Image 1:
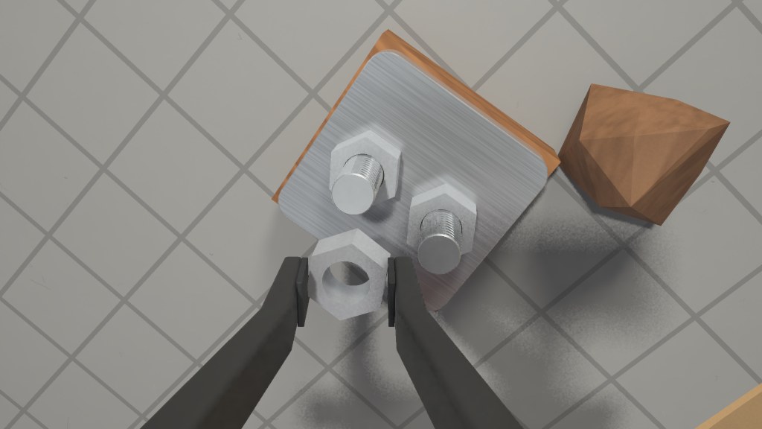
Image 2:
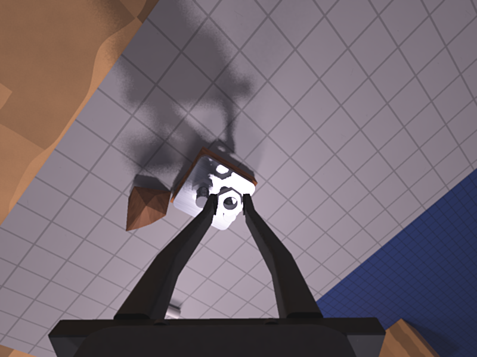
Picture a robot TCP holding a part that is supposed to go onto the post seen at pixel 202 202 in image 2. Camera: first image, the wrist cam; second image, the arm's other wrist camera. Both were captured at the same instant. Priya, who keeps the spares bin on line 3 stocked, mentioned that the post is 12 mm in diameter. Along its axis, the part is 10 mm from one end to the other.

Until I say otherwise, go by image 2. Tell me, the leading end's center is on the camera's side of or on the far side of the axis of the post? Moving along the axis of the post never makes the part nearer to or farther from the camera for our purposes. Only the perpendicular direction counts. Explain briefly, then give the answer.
Image 2: leading end at (229, 198), post at (202, 202)
Image 1: leading end at (351, 265), post at (438, 254)
Let g be the gap along the axis, d the offset away from image 2's camera, and s the offset to the right in image 2
s ≈ 22.9 mm
In image 2 it looks -4.5 mm out along the axis: 0.45 g + 0.89 d - 0.12 s = -4.5
In image 1 it looks 4.8 mm out along the axis: 0.38 g - 0.92 d + 0.05 s = 4.8
Solving: g = 2.2 mm, d = -3.1 mm
Final answer: Camera's side
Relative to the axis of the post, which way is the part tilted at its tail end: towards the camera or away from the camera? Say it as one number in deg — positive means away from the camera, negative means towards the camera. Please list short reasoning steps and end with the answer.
If it were straight, the part would be seen about 26° from end-on
It's seen about 23° from end-on
Its tail end leans 26 - 23 = 3° towards the camera, so its leading end points away from the camera
Final answer: -3
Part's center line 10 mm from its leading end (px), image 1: (346, 282)
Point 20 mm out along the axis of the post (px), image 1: (436, 286)
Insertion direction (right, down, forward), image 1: [0.12, -0.32, 0.94]
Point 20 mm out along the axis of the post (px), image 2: (201, 214)
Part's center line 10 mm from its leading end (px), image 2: (230, 203)
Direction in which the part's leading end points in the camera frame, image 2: [-0.11, -0.30, 0.95]
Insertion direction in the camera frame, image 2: [-0.12, -0.35, 0.93]
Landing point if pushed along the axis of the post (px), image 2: (229, 197)
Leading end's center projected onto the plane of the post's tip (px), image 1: (353, 261)
